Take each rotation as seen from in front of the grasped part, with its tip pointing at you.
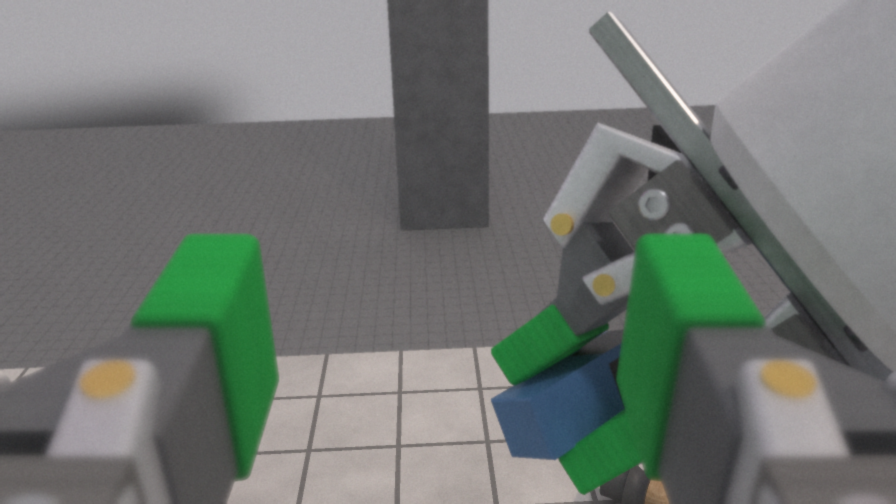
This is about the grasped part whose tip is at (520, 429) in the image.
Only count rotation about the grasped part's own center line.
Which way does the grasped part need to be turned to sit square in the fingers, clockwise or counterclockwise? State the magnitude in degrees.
Counterclockwise, 21°
